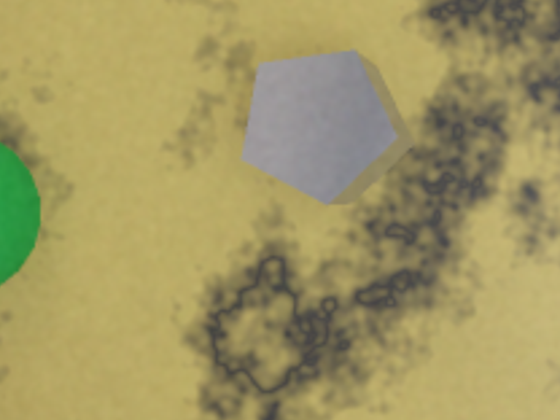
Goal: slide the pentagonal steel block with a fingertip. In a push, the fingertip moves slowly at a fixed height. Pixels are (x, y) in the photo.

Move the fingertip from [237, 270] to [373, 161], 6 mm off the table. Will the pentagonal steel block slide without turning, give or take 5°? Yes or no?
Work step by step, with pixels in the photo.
In the photo, it goes mostly right.
The center of mass is at [330, 127]. Projected to the push's height, it's at [339, 130].
The push's line passes below the center of mass.
Pushing right, below the center of mass, turns it counterclockwise.
Answer: No
